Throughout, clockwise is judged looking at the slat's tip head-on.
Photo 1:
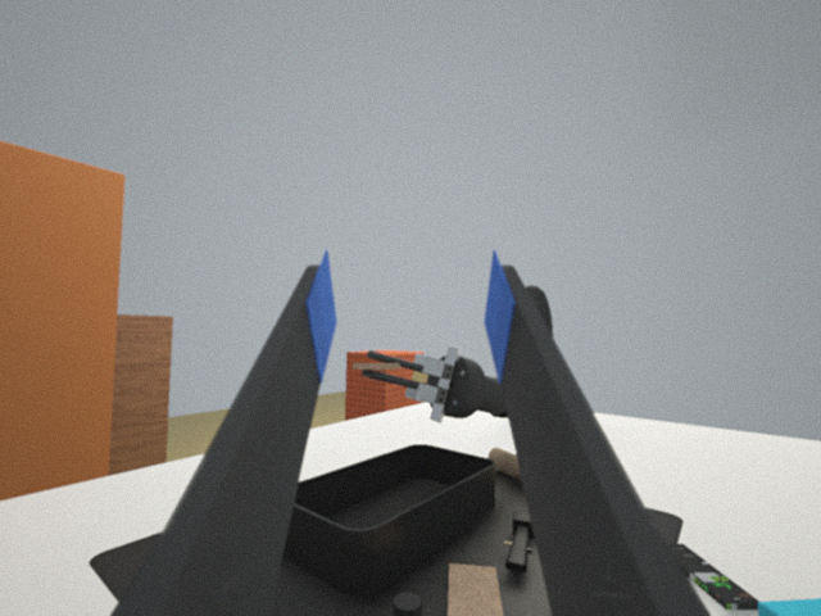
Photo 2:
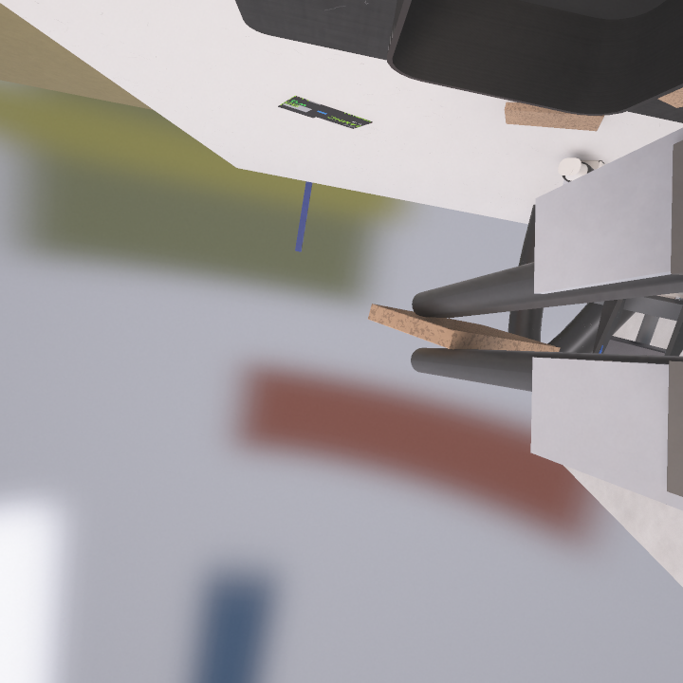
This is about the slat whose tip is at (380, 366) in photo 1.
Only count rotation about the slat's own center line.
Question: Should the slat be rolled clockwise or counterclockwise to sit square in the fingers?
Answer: clockwise
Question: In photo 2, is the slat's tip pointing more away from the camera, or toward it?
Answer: away
